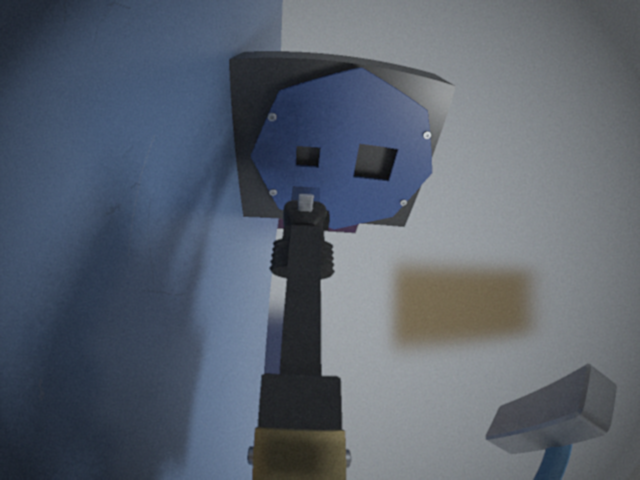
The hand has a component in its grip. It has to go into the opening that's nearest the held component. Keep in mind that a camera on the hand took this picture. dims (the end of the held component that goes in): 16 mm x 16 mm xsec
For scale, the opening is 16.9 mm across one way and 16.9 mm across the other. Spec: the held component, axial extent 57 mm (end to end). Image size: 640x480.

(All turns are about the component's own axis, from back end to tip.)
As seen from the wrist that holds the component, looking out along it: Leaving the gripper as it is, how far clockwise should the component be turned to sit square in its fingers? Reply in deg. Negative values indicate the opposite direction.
0
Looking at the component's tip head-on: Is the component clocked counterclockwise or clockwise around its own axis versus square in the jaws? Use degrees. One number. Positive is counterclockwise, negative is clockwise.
0
